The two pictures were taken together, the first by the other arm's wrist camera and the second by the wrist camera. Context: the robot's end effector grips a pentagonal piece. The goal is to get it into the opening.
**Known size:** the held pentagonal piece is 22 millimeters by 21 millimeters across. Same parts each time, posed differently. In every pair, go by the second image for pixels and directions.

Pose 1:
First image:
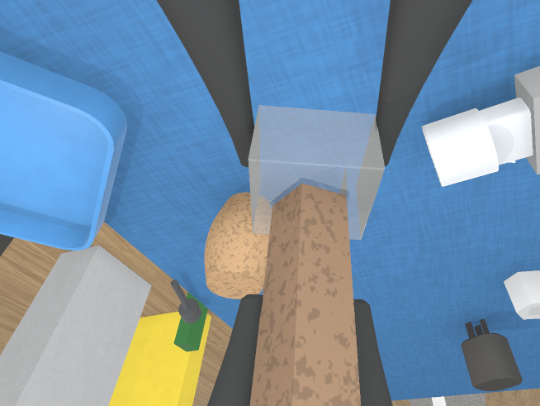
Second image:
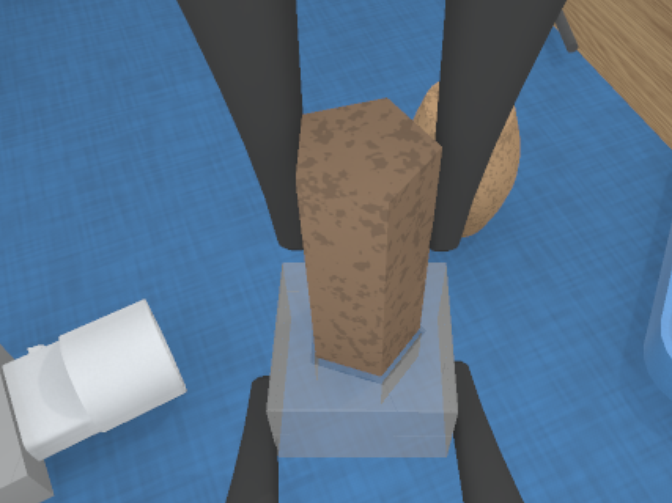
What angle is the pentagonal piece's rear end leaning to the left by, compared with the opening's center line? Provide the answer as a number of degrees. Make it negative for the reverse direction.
0.0
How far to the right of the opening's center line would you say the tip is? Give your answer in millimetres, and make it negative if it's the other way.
0.0
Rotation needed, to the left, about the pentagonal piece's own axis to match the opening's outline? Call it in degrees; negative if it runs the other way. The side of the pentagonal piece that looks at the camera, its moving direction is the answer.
0.0
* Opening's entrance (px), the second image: x=363, y=330

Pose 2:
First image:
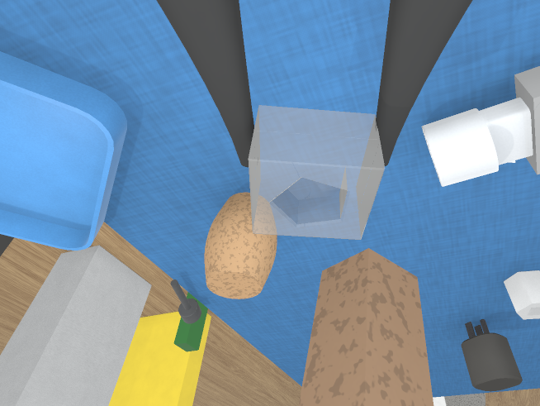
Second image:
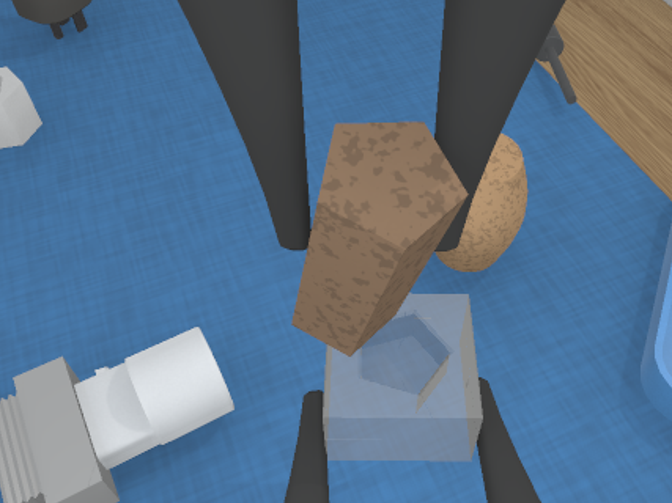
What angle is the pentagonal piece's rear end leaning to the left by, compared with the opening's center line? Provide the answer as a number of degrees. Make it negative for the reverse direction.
-9.8
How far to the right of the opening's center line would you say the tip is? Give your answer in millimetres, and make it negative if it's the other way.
-13.5
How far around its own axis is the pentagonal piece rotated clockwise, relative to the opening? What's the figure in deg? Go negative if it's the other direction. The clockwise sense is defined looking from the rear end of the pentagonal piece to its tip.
7.3
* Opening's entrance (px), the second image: x=401, y=350

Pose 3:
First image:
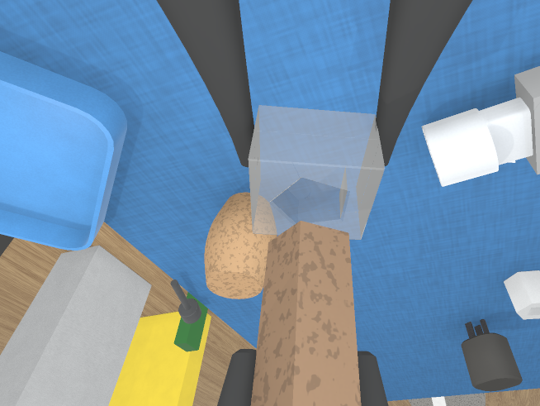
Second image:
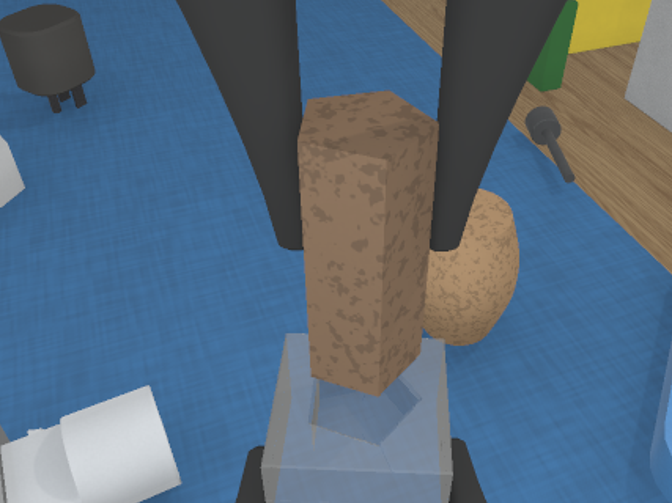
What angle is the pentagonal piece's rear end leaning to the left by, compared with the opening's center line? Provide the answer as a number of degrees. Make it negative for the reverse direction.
0.1
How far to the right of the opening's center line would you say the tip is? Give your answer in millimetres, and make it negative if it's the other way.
0.0
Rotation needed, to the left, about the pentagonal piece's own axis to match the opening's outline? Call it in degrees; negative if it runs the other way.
0.0
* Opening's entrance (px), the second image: x=361, y=395
